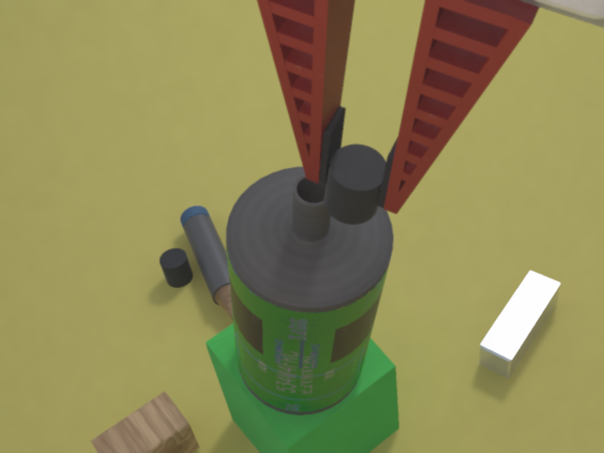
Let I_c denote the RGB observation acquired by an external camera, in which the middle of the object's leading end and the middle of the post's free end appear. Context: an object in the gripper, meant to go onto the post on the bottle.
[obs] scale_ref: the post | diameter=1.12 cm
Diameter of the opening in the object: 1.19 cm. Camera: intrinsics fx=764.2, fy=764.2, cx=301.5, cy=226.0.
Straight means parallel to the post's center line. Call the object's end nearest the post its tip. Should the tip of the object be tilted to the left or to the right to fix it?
The tip should be tilted to the right.
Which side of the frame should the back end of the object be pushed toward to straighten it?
Left
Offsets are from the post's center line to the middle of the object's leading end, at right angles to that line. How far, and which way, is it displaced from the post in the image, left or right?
10.5 mm right
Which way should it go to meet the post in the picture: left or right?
Left
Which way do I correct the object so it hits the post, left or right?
left
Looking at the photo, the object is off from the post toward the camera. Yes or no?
Yes
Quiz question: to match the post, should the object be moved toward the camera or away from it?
Away from it
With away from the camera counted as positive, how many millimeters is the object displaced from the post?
-3.9 mm
